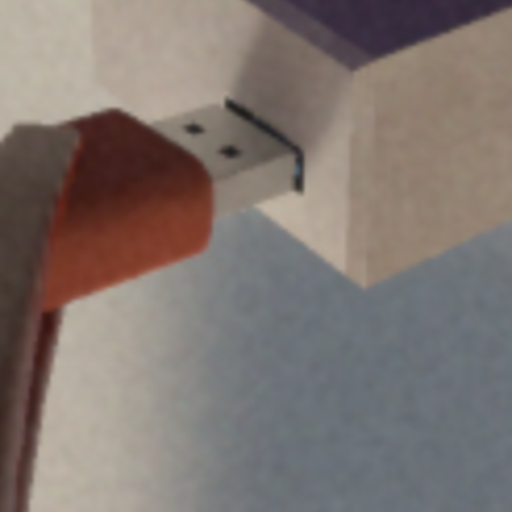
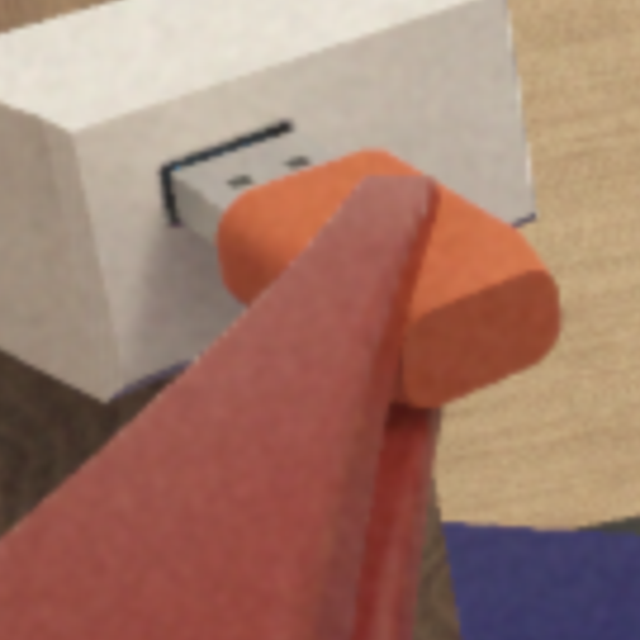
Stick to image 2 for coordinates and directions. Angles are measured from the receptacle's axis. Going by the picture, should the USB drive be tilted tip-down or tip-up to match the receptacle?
tip-down
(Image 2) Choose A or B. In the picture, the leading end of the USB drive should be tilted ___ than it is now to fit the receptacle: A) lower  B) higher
A
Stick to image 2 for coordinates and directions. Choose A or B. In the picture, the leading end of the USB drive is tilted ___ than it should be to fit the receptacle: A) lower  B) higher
B
